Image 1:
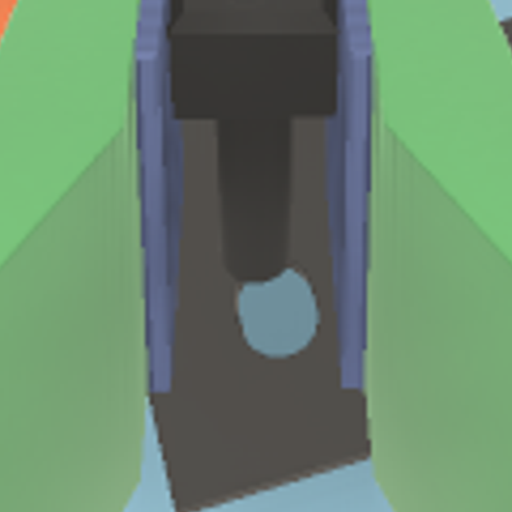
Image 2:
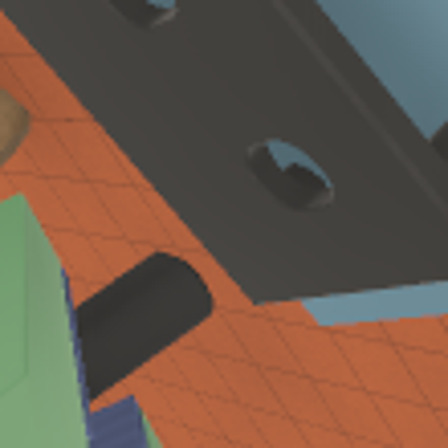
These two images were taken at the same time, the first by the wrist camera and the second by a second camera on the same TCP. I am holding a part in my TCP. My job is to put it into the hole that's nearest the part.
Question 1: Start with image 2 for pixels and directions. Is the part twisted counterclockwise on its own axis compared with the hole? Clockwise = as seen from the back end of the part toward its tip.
no
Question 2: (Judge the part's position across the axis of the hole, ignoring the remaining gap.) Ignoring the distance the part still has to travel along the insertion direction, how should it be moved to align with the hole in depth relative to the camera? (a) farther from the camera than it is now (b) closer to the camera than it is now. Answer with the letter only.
b
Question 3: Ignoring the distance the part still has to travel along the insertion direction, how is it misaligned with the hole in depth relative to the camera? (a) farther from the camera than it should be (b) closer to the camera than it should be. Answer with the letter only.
a
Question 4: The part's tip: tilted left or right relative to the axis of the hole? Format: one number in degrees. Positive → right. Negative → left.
+11
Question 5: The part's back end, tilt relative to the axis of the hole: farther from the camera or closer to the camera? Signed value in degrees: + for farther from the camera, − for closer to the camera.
+5
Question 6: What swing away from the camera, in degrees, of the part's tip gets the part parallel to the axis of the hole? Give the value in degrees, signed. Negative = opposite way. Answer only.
+5
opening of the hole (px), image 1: (275, 305)
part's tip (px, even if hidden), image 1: (255, 244)
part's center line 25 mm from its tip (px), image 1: (253, 32)
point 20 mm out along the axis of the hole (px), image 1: (241, 207)
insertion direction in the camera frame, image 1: [0.11, 0.51, 0.85]
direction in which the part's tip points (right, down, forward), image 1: [-0.02, 0.66, 0.75]
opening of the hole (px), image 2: (288, 177)
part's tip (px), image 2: (187, 280)
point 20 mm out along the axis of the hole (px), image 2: (109, 371)
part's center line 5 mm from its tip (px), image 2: (131, 319)
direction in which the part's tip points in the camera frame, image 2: [0.80, -0.56, 0.19]
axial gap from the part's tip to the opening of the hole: 10.8 mm
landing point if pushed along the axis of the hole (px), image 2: (280, 178)
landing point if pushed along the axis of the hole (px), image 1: (272, 294)
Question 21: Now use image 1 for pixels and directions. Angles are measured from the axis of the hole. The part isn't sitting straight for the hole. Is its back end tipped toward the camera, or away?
Away
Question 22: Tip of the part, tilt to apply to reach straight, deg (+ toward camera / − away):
-8°
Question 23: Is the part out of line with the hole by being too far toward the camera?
No
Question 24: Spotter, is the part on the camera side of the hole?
No
